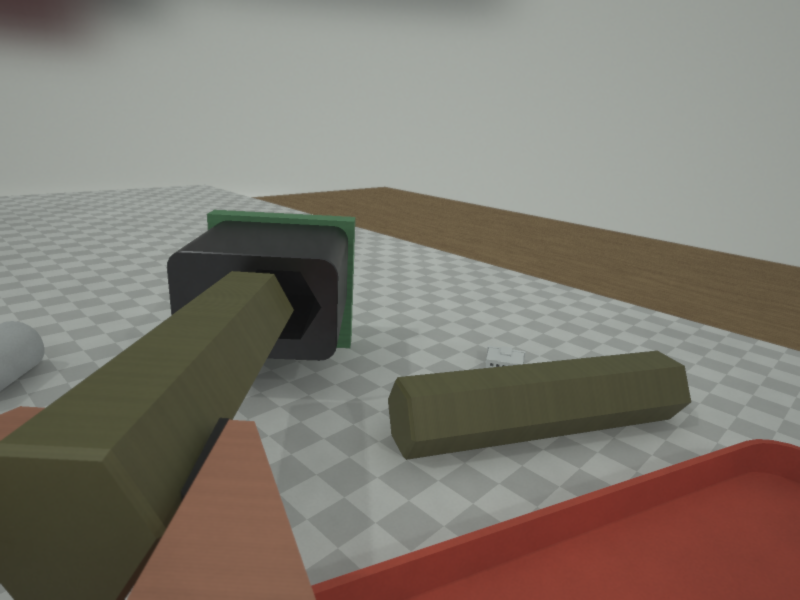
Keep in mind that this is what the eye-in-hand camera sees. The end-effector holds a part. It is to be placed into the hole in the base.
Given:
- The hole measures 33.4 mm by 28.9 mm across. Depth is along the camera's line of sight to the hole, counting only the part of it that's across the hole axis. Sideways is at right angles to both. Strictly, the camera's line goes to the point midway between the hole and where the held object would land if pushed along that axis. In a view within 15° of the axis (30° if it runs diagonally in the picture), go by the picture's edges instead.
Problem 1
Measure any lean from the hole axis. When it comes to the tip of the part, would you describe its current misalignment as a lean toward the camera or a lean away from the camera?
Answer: Away
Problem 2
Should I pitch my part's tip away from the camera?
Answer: No.
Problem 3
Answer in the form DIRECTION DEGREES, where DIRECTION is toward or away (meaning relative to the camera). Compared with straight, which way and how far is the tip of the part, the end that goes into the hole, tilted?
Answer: away 5
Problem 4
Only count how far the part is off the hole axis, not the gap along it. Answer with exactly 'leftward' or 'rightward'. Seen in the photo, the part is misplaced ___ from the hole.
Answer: leftward
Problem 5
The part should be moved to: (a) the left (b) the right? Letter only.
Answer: b
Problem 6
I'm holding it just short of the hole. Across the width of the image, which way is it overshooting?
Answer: To the left.
